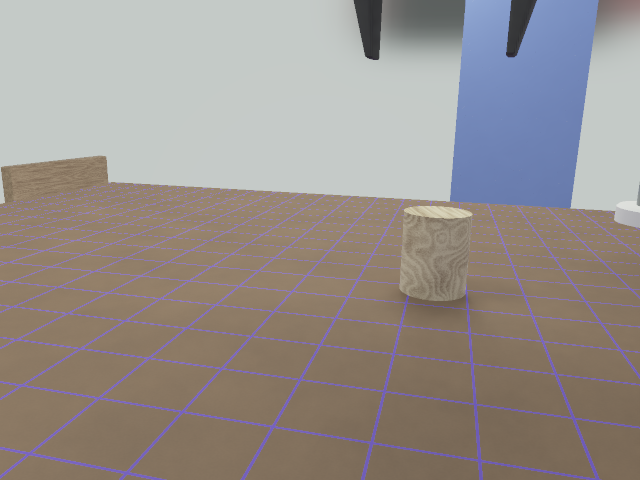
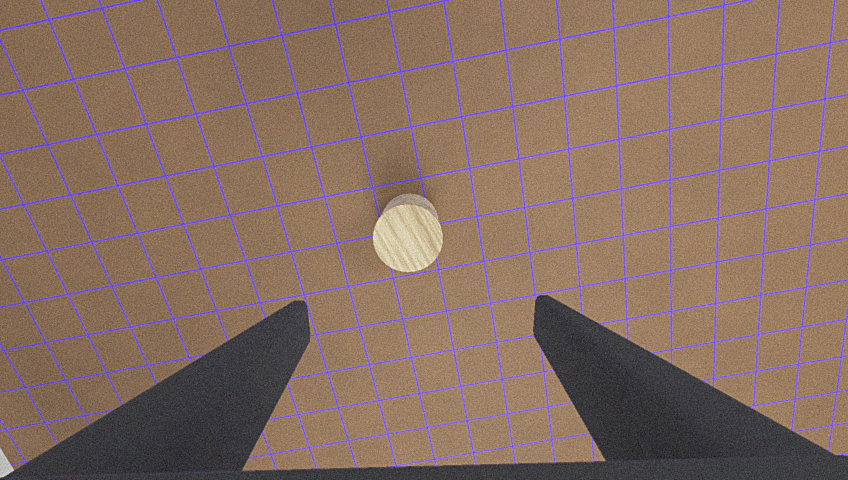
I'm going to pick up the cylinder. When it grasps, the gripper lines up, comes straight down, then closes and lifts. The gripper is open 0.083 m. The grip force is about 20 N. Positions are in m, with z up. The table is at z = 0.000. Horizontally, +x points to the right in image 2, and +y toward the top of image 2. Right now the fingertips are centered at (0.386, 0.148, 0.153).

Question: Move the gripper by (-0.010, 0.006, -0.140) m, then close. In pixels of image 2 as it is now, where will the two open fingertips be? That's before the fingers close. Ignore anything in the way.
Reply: (351, 225) and (461, 222)

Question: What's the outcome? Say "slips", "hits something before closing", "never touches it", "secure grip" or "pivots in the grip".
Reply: secure grip
